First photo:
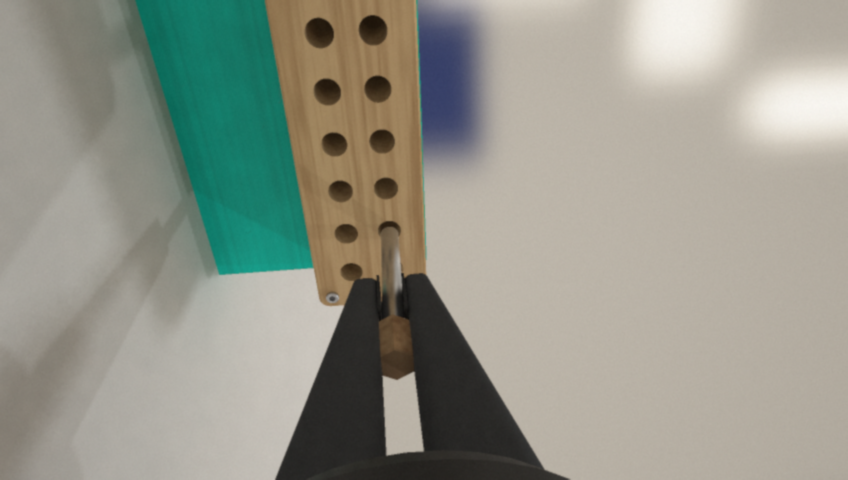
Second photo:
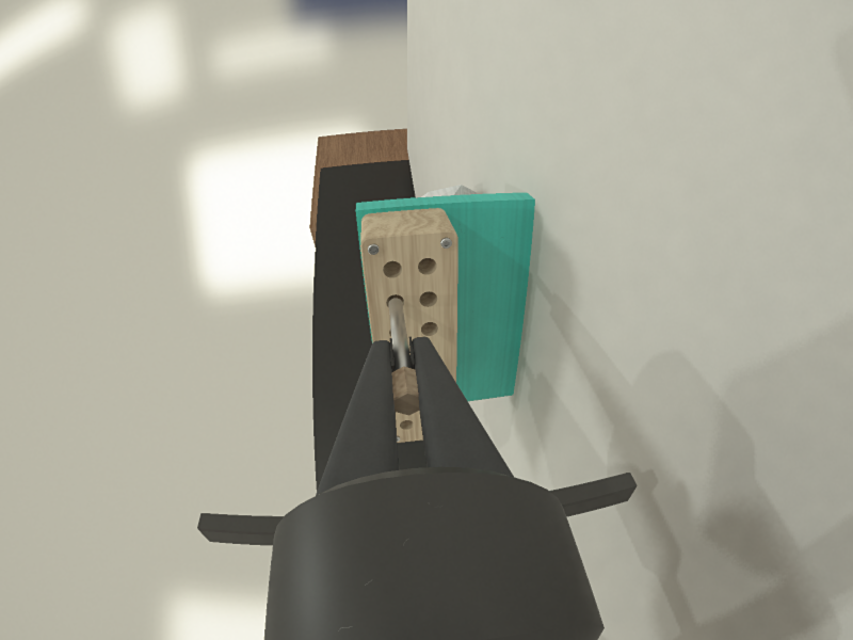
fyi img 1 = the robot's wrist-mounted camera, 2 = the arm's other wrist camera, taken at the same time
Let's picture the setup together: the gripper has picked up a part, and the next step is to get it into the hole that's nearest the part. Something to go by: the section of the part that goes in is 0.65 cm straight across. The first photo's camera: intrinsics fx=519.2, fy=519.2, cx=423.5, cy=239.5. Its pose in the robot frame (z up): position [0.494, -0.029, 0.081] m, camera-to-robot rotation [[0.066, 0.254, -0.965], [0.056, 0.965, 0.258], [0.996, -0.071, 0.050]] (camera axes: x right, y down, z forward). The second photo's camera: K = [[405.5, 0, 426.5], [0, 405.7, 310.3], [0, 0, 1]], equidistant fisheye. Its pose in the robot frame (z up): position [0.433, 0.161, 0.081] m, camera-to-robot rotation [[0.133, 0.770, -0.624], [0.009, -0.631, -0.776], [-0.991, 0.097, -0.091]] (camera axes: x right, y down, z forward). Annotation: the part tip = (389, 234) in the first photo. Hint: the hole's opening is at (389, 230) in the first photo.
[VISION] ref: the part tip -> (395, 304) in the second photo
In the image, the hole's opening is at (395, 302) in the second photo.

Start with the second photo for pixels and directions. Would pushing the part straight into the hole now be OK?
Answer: Yes. It's lined up and straight, so guide it straight in.
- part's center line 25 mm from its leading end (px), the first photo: (391, 275)
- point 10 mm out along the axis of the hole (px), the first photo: (390, 245)
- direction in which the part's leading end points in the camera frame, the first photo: [-0.08, -0.54, 0.84]
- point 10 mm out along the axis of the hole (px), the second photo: (396, 314)
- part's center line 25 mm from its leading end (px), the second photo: (399, 336)
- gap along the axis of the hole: 2.0 mm
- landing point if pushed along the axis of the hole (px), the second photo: (395, 301)
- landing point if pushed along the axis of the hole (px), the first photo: (389, 231)
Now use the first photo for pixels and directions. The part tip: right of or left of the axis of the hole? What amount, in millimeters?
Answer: 0.0 mm
